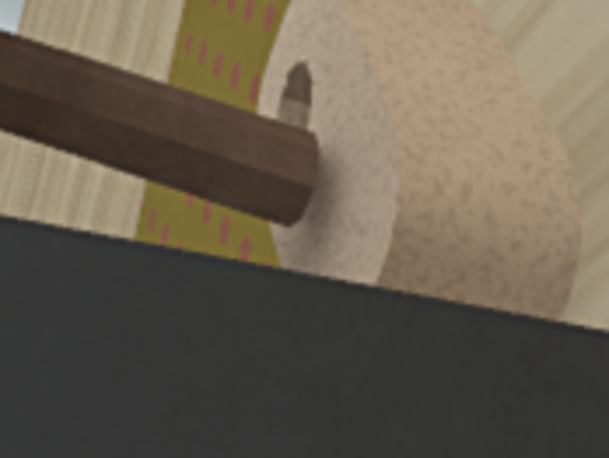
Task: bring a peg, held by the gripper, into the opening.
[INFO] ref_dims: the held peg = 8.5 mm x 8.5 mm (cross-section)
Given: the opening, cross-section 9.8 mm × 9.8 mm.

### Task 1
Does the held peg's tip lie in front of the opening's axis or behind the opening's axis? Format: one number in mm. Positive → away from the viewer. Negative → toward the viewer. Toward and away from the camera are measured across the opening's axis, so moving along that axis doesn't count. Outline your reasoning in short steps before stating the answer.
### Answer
Tip at [302, 180], opening at [292, 109]
Gap along the axis ≈ 2.1 mm
Pushed straight in, it lands at [323, 185]
Its miss has a component of 42.0 px toward the viewer
Scale that way ≈ 3.57 px/mm
Offset = 42.0 / 3.57 = 11.8 mm
So: -11.8
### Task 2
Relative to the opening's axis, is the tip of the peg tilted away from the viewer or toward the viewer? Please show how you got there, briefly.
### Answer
If it were straight, the peg would be seen about 71° from end-on
It's seen about 75° from end-on
Its back end leans 75 - 71 = 4° away from the viewer, so its tip points toward the viewer
So: Toward
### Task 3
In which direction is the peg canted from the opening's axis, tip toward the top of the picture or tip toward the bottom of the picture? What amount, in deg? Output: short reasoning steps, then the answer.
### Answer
Tip at [302, 180]
20 mm back along its center line: [96, 111]
If it were straight, that would be at [93, 134]
The difference has a component of 22.8 px toward the top of the picture
At about 10.75 px/mm, that's 22.8 / 10.75 = 2.1 mm
Its back end leans asin(2.1 / 20) = 6° that way, so its tip points toward the bottom of the picture
So: 6° down
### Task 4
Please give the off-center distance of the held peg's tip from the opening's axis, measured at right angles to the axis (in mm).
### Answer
13.4
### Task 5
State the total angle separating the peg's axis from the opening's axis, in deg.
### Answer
7
